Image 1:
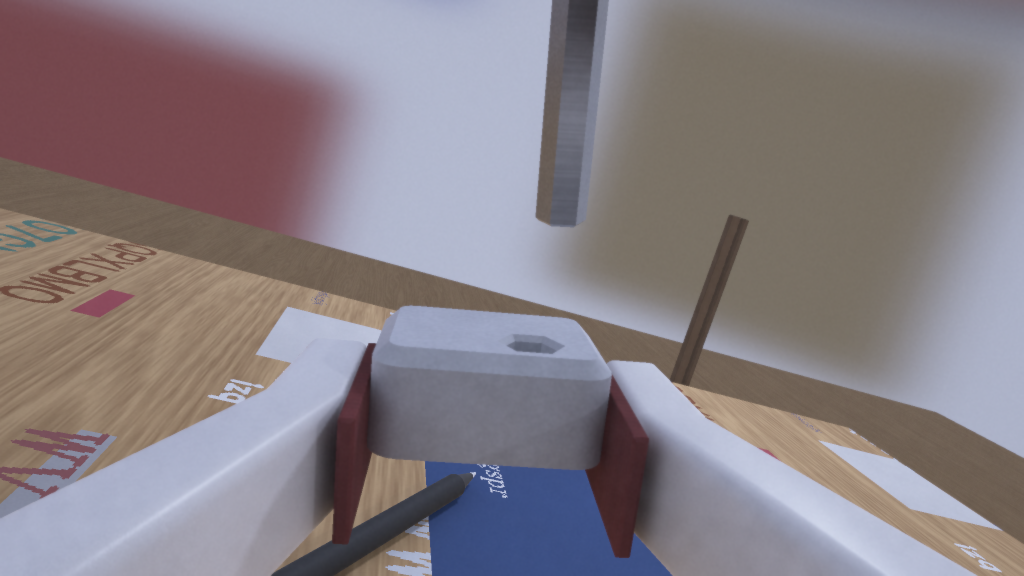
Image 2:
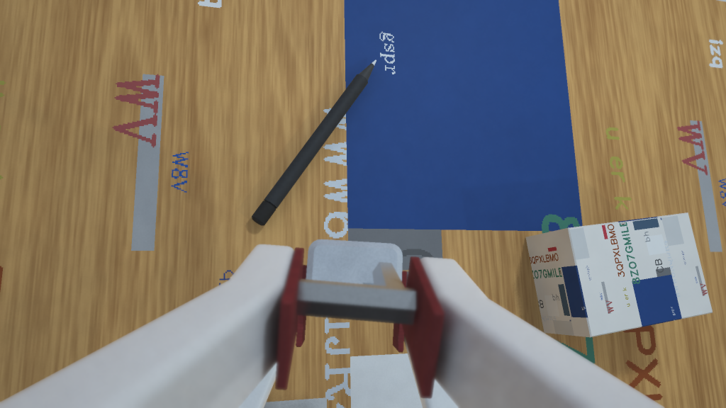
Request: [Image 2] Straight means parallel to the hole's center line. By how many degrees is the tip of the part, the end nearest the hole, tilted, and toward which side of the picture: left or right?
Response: 3° to the right
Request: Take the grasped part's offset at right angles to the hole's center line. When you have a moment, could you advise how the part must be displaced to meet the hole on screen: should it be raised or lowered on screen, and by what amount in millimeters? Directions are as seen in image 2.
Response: Lowered, 7.7 mm
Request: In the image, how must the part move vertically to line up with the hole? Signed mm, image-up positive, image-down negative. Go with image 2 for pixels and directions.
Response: -7.7 mm
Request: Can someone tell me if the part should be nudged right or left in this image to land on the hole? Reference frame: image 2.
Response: It should be nudged left.
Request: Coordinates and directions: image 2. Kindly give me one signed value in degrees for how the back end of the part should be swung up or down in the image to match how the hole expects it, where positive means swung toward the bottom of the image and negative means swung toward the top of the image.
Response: -9°
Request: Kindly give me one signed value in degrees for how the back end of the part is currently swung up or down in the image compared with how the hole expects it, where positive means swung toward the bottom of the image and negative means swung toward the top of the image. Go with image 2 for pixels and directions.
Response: +9°
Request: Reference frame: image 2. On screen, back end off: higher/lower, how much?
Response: Lower, 9°
